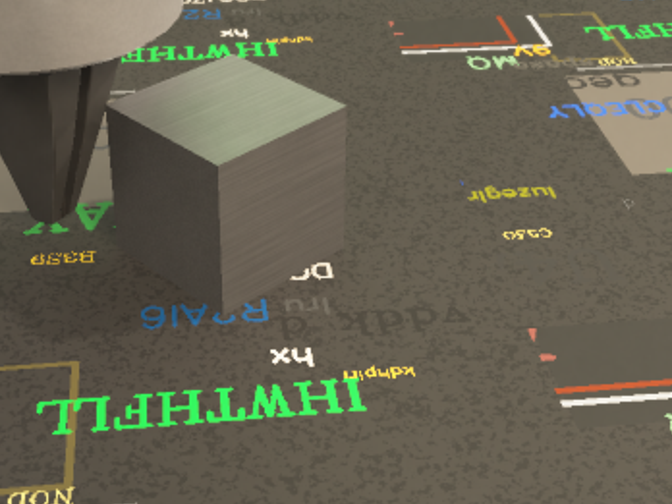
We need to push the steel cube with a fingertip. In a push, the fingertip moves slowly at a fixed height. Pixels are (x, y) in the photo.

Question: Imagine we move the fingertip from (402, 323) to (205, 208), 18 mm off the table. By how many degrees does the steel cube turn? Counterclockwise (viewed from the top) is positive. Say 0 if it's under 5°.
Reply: -26

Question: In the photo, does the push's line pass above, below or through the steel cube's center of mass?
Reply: Below it

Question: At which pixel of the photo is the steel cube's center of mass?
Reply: (228, 178)
